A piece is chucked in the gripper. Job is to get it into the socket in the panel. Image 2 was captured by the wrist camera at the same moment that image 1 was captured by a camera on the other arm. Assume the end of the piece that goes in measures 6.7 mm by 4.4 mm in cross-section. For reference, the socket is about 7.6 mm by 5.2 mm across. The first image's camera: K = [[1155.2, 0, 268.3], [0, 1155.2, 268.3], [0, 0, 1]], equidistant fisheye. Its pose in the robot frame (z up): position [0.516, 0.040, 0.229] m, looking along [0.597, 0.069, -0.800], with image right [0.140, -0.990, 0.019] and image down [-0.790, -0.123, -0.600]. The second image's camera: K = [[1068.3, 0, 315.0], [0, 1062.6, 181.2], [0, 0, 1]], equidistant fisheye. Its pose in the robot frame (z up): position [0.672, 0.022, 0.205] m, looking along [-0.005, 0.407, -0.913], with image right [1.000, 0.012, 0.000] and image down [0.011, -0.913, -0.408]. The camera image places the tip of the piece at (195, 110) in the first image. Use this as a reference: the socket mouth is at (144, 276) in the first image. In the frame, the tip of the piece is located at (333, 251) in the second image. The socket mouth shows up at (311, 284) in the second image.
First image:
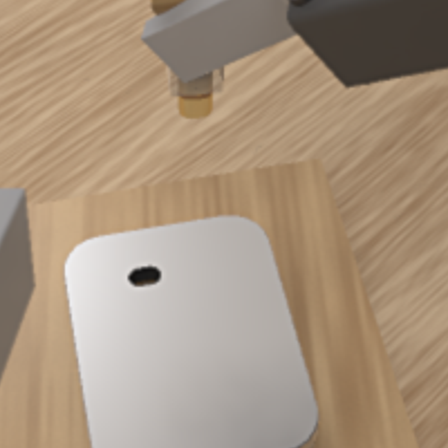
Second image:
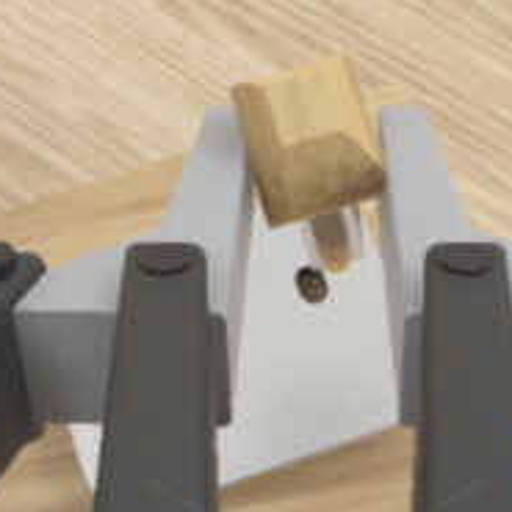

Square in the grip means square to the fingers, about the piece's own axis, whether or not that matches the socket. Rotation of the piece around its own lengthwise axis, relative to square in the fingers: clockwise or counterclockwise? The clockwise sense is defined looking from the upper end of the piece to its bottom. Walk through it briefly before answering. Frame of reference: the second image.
Across its bottom, its midline runs from (318, 256) to (348, 247)
Square in the fingers, that would run from (317, 252) to (349, 251)
So it's rolled about 16° counterclockwise
Final answer: Counterclockwise
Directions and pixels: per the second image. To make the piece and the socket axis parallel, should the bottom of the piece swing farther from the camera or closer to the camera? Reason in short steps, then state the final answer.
If it were straight, the piece would be seen about 20° from end-on
It's seen about 19° from end-on
Its upper end leans 20 - 19 = 1° closer to the camera, so its bottom points farther from the camera
Final answer: Closer
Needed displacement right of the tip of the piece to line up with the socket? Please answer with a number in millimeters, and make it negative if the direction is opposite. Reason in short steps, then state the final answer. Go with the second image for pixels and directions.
Bottom at (333, 251), socket at (311, 284)
Gap along the axis ≈ 53.2 mm
Pushed straight in, it lands at (329, 350)
Its miss has a component of 18.6 px right
Scale that way ≈ 5.36 px/mm
Offset = 18.6 / 5.36 = 3.5 mm
Final answer: -3.5
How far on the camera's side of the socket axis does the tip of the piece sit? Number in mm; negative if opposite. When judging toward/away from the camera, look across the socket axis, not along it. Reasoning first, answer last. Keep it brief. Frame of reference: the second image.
The second image: bottom at (333, 251), socket at (311, 284)
The first image: bottom at (195, 110), socket at (144, 276)
Let g be the gap along the axis, d the offset away from the second image's camera, and s the offset to the right in the second image
s ≈ 3.5 mm
In the second image it looks 4.5 mm out along the axis: 0.32 g + 0.95 d - 0.03 s = 4.5
In the first image it looks 31.5 mm out along the axis: 0.6 g + 0.24 d + 0.77 s = 31.5
Solving: g = 53.2 mm, d = -13.1 mm
Final answer: 13.1
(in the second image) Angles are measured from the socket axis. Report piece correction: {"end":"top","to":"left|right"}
{"end":"top","to":"right"}
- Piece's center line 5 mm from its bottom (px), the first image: (195, 93)
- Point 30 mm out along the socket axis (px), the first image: (135, 192)
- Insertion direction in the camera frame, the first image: [-0.02, 0.60, 0.80]
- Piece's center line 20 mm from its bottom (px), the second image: (322, 199)
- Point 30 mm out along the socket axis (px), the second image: (310, 225)
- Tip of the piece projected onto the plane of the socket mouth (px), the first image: (202, 271)
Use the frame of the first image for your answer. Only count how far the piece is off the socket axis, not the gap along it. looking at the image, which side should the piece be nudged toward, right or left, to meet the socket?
left
